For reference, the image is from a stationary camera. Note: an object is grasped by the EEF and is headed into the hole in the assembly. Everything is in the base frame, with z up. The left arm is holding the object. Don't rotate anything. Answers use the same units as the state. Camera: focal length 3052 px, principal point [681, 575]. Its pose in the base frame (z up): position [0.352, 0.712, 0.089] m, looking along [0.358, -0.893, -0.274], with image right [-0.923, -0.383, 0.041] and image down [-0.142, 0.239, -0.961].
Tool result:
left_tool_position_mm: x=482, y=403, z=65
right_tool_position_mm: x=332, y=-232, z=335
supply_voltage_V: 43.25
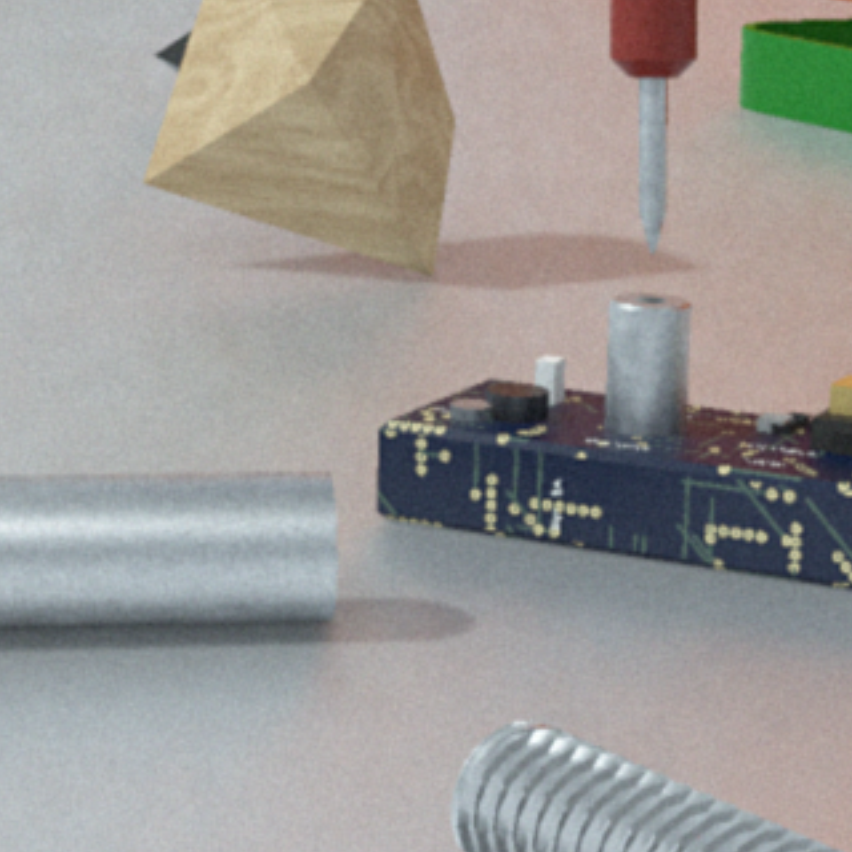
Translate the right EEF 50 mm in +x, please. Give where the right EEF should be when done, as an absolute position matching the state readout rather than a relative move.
x=382, y=-232, z=335
